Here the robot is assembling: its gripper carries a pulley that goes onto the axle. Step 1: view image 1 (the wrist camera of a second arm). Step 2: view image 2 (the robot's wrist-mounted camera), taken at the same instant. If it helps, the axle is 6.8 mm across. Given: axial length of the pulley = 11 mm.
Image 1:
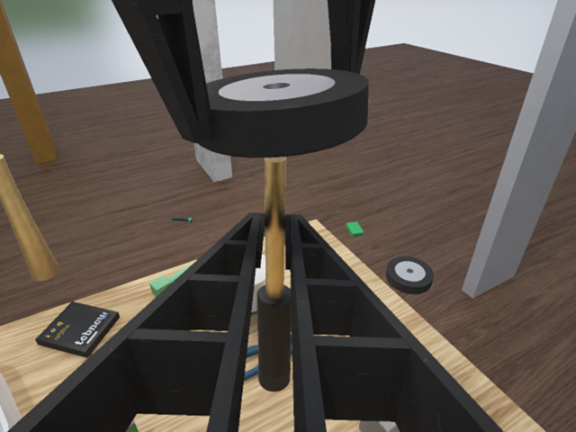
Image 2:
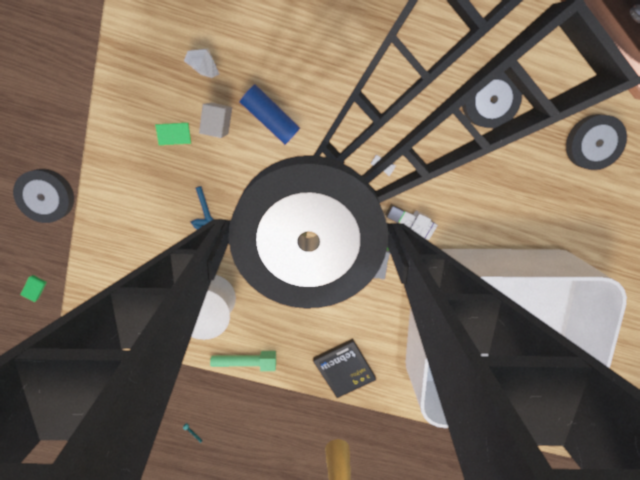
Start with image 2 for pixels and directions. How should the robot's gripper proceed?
Swing the pulley's rear end 5° left, pivoting on its leading end. Shift the pulley 3.1 mm left and 8.1 mm away from the camera. Then push it straight on.
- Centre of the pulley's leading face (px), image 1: (280, 126)
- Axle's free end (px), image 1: (275, 158)
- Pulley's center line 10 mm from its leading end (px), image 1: (276, 89)
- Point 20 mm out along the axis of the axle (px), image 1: (275, 91)
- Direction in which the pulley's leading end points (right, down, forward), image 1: [0.08, 0.87, 0.48]
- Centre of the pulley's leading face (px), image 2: (308, 227)
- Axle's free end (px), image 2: (297, 233)
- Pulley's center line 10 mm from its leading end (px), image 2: (308, 240)
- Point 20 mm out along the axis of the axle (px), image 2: (290, 256)
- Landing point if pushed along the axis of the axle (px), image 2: (311, 214)
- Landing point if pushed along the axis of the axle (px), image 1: (279, 168)
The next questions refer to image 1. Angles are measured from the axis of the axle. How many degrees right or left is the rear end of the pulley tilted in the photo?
5° left.
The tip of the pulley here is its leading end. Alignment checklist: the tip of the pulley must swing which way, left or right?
left
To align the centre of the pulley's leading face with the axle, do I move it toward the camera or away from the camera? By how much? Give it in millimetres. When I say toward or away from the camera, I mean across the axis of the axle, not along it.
Away, 8.6 mm
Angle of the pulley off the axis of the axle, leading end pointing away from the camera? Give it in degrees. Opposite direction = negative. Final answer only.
1
